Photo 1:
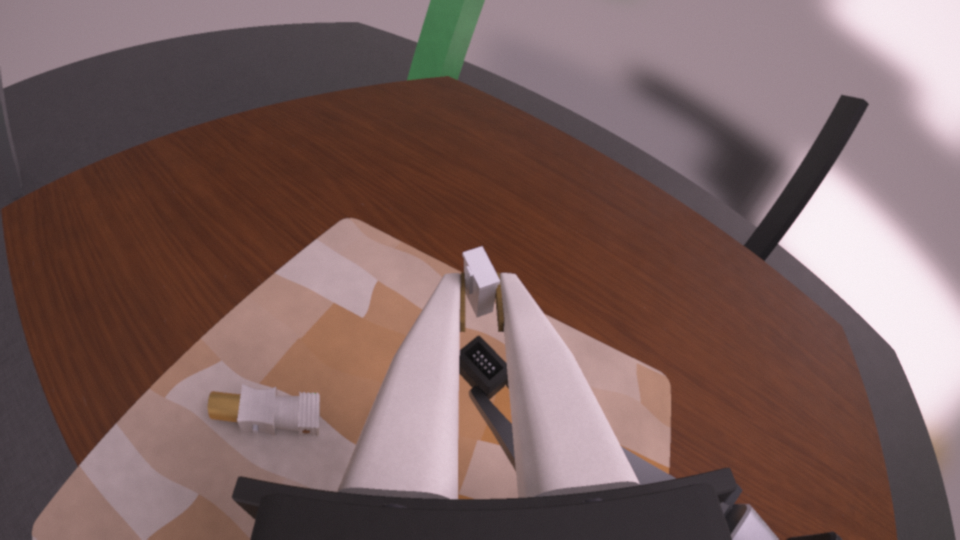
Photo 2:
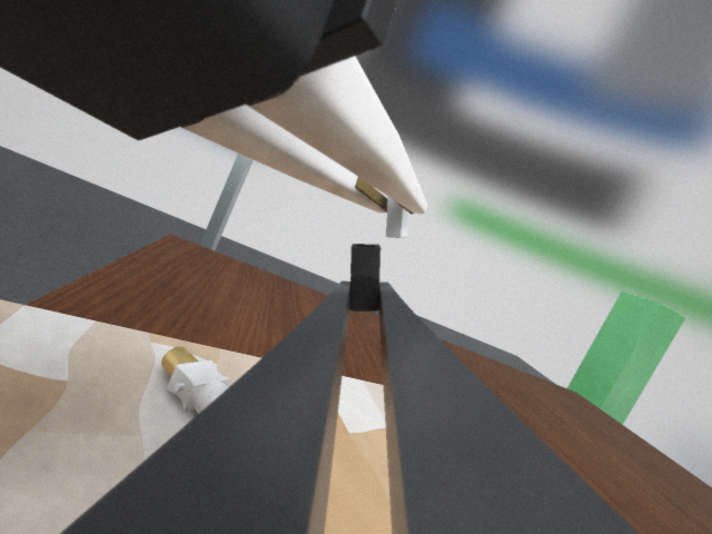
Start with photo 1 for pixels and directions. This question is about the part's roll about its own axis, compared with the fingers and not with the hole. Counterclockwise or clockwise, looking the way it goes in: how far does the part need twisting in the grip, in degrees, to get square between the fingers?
clockwise, 22.0 degrees
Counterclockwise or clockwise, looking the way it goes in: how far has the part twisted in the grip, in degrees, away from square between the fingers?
counterclockwise, 22.0 degrees
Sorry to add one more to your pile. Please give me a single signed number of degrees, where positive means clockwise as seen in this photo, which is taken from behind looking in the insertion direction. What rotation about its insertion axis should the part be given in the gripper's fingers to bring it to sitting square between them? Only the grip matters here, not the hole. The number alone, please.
22.0
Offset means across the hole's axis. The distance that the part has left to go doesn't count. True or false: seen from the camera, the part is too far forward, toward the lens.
False
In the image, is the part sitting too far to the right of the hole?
No
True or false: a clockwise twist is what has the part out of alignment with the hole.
True
